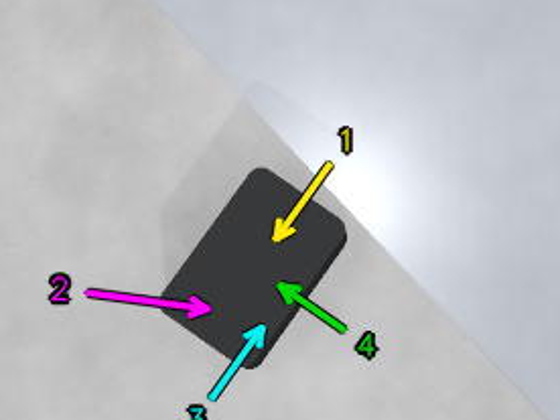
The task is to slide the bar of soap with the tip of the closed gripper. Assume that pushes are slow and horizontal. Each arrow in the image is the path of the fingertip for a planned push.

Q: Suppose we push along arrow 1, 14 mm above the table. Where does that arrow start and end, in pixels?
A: From (329, 164) to (276, 238)

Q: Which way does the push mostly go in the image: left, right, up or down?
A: down

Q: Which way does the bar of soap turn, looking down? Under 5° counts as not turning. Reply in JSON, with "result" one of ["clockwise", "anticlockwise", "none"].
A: {"result": "none"}
